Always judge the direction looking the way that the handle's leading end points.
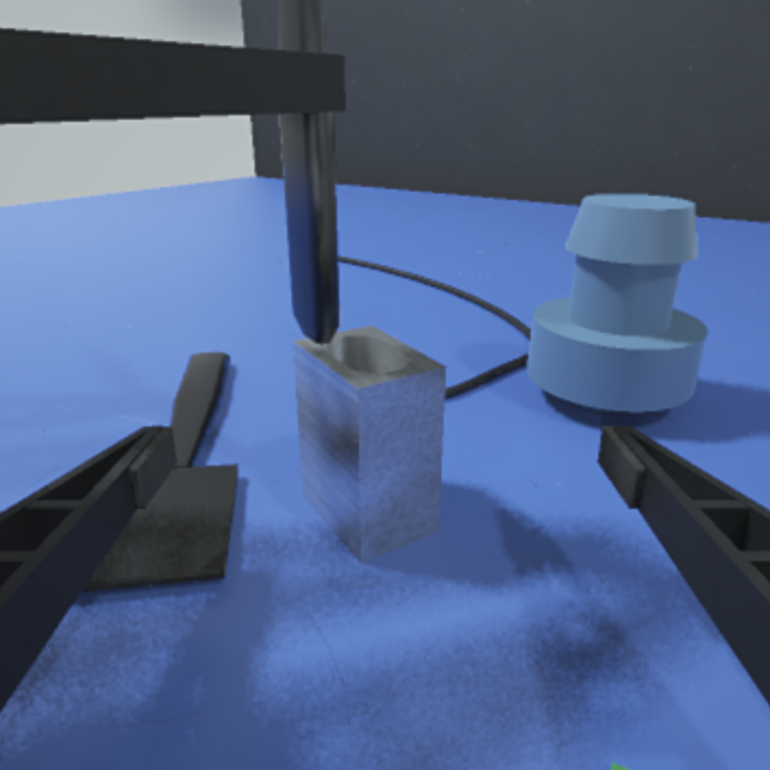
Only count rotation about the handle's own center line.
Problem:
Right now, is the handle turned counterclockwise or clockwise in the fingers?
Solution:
Counterclockwise
